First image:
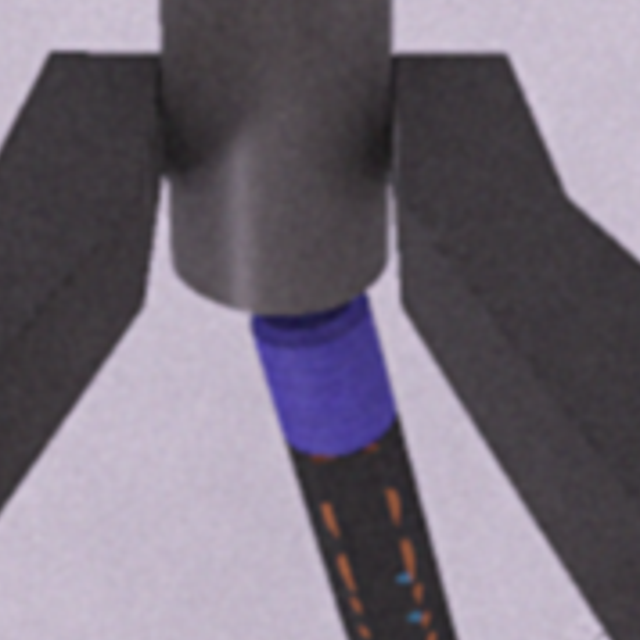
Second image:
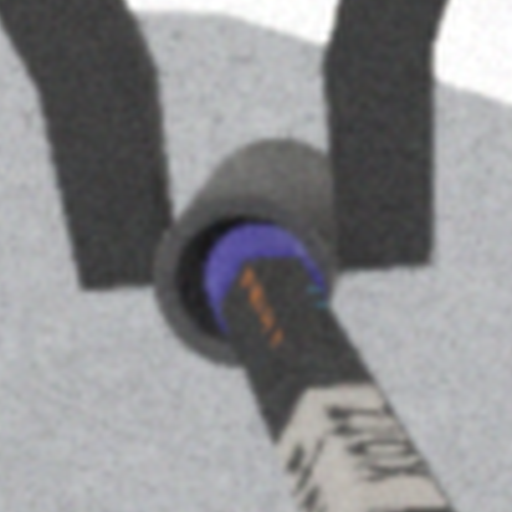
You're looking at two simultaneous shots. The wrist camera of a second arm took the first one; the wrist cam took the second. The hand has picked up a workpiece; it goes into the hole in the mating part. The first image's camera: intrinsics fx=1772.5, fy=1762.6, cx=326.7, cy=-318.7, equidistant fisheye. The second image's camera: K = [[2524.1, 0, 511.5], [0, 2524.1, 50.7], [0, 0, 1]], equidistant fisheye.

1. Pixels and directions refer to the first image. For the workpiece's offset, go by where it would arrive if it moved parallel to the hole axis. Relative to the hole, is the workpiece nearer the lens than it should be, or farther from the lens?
Nearer
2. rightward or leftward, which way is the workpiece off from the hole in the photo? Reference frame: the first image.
rightward
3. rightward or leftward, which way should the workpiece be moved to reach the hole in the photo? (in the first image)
leftward
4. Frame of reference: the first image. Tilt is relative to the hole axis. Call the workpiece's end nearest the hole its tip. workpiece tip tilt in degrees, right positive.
-12
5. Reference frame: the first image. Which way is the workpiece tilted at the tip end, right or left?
Left
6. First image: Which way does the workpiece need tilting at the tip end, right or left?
Right
